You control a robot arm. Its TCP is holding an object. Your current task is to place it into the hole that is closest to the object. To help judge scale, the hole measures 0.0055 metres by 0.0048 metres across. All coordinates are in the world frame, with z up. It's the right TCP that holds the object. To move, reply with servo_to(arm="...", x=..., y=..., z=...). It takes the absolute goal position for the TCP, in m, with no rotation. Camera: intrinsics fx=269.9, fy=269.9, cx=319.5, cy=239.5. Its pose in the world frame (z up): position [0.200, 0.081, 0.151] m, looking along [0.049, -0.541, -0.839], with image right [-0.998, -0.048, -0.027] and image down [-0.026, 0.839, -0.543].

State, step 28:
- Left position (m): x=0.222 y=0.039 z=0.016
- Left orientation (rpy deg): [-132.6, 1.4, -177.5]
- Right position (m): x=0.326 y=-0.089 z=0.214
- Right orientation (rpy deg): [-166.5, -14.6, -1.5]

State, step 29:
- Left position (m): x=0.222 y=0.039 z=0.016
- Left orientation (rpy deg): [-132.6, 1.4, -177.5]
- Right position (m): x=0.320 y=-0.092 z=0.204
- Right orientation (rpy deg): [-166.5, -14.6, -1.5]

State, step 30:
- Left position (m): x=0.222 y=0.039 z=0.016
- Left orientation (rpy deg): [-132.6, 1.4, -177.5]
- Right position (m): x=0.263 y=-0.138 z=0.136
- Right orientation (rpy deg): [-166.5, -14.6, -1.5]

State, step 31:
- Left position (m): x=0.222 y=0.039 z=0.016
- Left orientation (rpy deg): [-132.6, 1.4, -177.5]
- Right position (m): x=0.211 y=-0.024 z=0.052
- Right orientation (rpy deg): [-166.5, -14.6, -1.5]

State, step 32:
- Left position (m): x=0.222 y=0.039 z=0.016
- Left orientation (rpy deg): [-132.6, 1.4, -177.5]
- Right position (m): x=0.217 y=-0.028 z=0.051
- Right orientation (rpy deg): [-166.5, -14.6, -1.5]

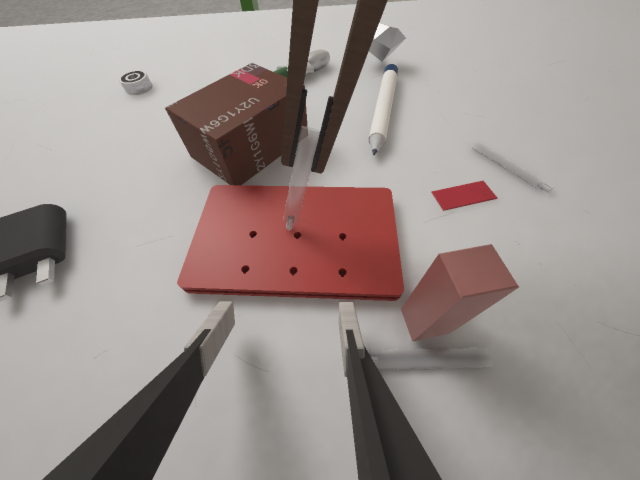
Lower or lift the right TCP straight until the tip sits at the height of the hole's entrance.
servo_to(arm="right", x=0.217, y=-0.028, z=0.050)
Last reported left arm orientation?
[-132.6, 1.4, -177.5]
